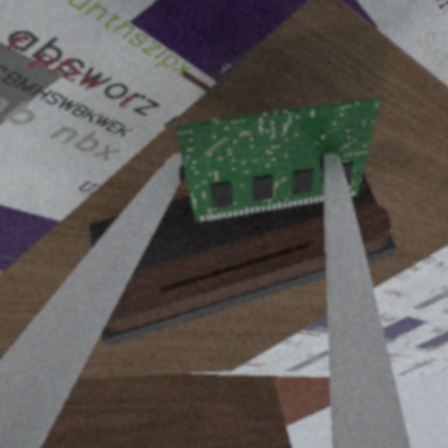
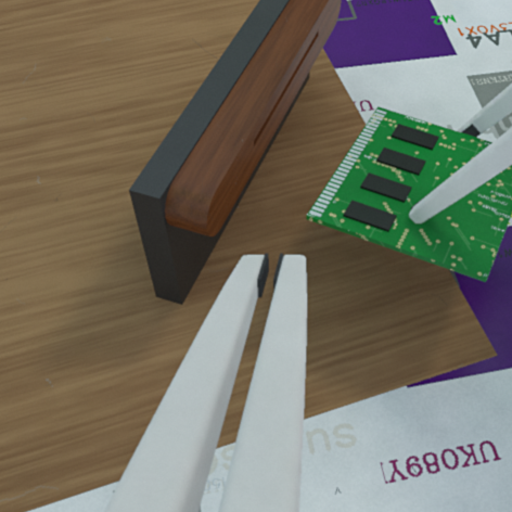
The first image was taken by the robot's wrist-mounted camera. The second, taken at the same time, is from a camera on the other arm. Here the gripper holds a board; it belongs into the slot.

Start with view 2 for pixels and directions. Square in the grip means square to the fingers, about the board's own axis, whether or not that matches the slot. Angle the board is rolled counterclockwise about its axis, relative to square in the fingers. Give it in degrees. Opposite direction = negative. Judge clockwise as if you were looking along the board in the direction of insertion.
13
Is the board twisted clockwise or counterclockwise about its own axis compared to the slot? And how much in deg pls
clockwise, 5°
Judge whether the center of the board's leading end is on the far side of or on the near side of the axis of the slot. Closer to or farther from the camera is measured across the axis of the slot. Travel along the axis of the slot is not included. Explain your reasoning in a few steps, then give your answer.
View 2: leading end at [344, 158], slot at [288, 84]
View 1: leading end at [278, 206], slot at [236, 266]
Let g be the gap along the axis, d the offset away from view 2's camera, and s the offset downward in view 2
s ≈ 19.0 mm
In view 2 it looks 22.7 mm out along the axis: 0.96 g + 0.28 d - 0.01 s = 22.7
In view 1 it looks 21.0 mm across the axis (right is positive): -0.68 d + 0.73 s = 21.0
Solving: g = 26.9 mm, d = -10.5 mm
Final answer: near side
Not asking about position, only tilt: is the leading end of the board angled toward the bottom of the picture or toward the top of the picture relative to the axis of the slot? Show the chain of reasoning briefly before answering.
Leading end at [344, 158]
50 mm back along its center line: [492, 207]
If it were straight, that would be at [496, 197]
The difference has a component of 9.7 px toward the bottom of the picture
At about 3.22 px/mm, that's 9.7 / 3.22 = 3.0 mm
Its tail end leans asin(3.0 / 50) = 3° that way, so its leading end points toward the top of the picture
Final answer: up
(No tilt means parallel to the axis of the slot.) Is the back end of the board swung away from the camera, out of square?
No
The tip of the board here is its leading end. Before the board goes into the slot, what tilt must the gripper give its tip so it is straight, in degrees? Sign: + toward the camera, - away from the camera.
+3°
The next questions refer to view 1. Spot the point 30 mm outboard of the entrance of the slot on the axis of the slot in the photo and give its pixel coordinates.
[226, 234]
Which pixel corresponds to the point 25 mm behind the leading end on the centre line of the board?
[279, 170]
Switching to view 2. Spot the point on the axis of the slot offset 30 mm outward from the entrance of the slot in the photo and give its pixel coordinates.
[373, 105]
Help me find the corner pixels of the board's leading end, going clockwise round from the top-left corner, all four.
[376, 107], [376, 111], [307, 217], [307, 213]
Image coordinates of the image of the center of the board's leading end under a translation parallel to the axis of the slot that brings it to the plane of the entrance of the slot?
[266, 138]
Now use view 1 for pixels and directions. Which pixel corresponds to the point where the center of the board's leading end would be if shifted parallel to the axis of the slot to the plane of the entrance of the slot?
[282, 237]
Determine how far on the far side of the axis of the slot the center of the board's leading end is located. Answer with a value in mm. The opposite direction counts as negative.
7.7
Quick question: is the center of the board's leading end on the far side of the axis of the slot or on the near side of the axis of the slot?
far side
